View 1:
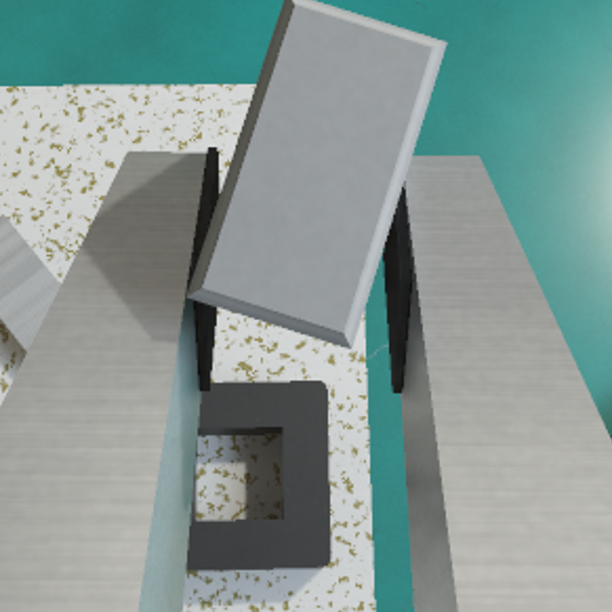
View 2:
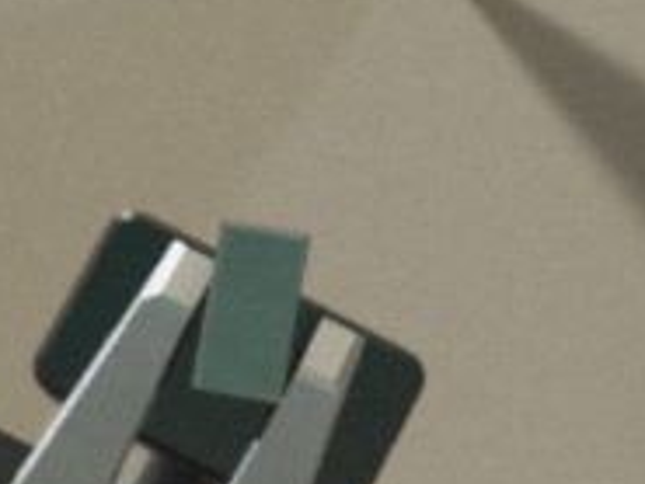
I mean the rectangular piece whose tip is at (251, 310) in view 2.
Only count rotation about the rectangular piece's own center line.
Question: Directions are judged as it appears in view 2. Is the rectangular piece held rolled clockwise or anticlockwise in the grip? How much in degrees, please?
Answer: 17 degrees anticlockwise
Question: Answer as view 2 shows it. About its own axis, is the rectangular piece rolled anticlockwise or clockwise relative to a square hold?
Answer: anticlockwise
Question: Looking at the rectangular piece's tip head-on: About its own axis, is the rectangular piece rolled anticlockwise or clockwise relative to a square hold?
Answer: anticlockwise
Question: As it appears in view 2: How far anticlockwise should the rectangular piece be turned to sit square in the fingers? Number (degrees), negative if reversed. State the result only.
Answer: -17
